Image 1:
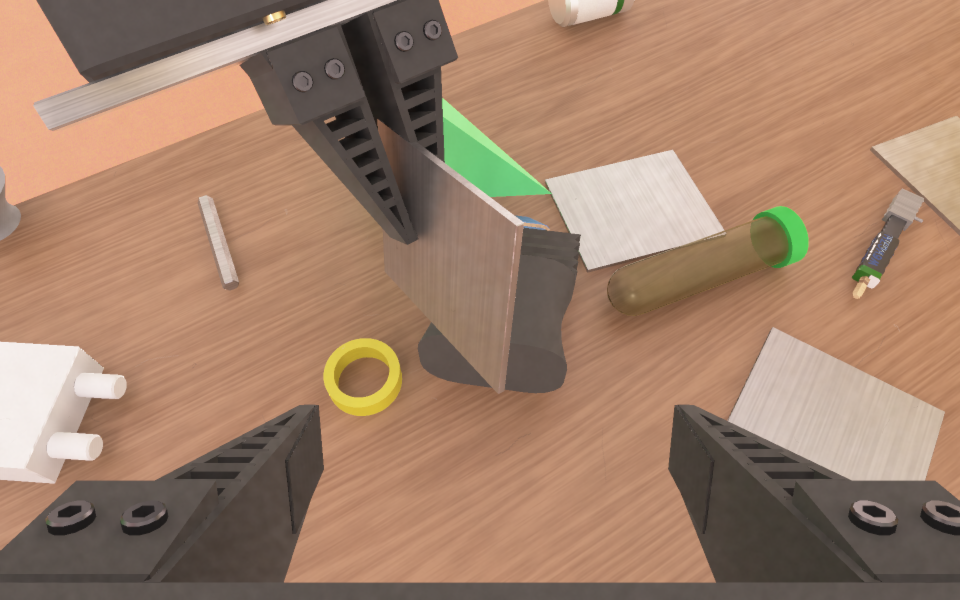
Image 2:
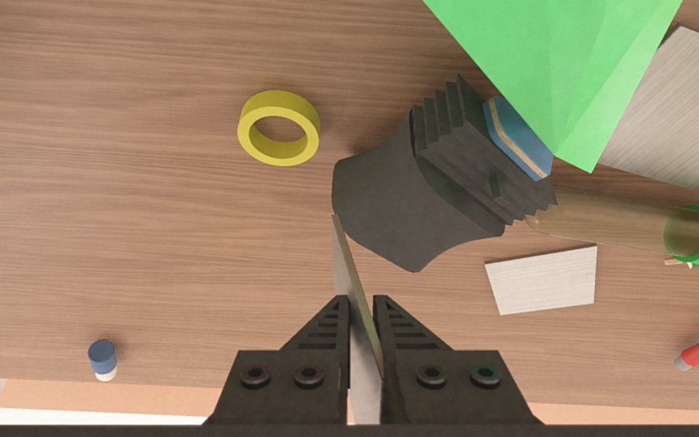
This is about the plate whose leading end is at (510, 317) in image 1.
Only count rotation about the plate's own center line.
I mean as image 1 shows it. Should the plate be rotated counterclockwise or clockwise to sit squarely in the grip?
counterclockwise
